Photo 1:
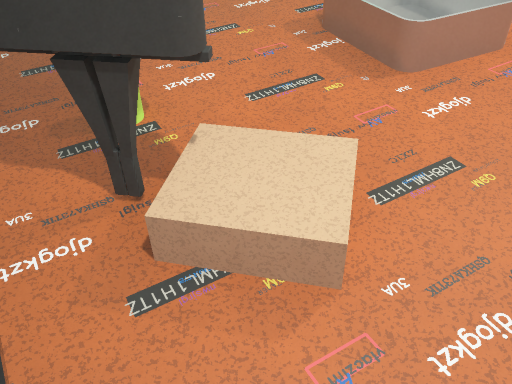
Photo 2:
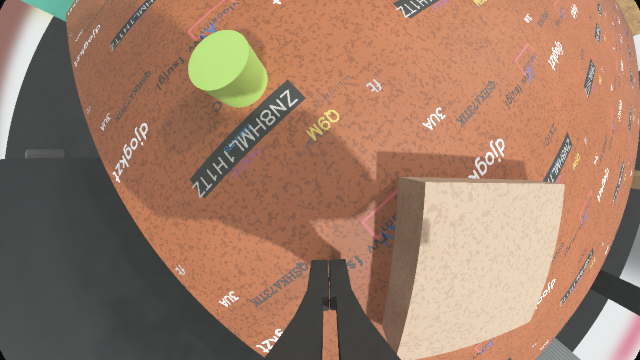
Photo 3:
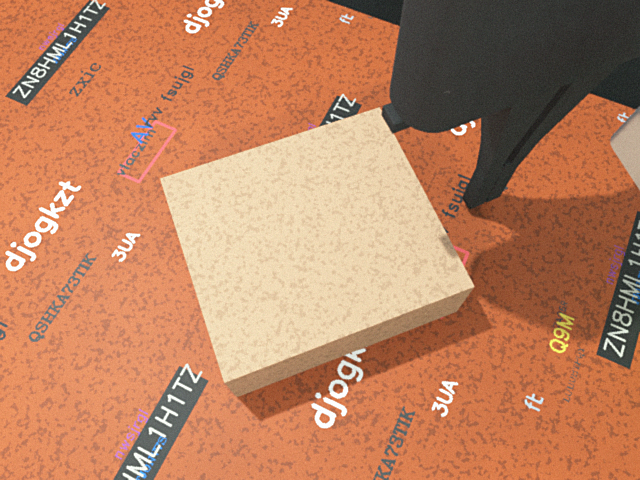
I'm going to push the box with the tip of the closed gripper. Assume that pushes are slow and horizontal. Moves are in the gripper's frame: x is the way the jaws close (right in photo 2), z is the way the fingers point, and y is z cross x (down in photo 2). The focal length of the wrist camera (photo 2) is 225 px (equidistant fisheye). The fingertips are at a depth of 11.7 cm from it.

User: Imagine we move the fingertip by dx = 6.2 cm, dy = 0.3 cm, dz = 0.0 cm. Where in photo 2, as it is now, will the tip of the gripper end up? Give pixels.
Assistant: [433, 261]

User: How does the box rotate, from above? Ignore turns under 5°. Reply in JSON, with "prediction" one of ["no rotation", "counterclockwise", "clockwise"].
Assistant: {"prediction": "no rotation"}

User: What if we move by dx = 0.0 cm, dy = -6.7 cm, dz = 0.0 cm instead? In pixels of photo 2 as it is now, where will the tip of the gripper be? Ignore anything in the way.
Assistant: [324, 140]

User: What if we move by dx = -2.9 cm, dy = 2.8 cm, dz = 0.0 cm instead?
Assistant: [280, 305]

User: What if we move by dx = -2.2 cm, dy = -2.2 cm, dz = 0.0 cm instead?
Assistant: [285, 228]

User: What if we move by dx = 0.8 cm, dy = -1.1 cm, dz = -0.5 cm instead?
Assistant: [344, 249]

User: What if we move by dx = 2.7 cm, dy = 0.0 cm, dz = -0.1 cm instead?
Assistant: [377, 263]
